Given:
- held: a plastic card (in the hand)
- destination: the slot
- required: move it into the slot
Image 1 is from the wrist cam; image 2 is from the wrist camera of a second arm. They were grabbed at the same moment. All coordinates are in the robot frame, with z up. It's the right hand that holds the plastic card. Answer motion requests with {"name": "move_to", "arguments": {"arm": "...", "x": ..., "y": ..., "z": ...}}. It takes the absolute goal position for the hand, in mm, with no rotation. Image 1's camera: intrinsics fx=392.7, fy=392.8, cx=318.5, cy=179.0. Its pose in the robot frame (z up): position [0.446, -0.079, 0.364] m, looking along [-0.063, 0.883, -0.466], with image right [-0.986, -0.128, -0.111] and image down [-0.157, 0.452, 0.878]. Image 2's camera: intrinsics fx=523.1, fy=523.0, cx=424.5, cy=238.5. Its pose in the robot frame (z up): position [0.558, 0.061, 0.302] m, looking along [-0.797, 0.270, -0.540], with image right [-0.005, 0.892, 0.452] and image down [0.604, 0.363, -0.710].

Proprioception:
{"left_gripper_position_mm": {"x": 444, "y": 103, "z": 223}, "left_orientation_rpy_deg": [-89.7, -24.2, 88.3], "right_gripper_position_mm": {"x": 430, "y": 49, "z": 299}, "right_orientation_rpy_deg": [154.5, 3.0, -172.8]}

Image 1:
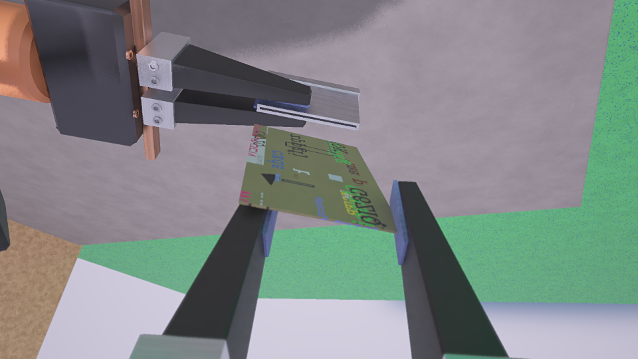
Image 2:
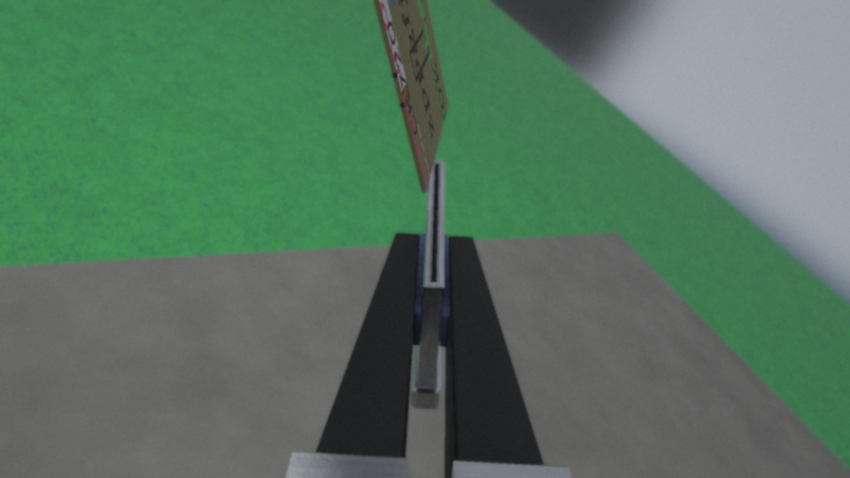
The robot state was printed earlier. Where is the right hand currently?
{"x": 430, "y": 49, "z": 299}

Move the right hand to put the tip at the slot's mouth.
{"name": "move_to", "arguments": {"arm": "right", "x": 430, "y": 58, "z": 281}}
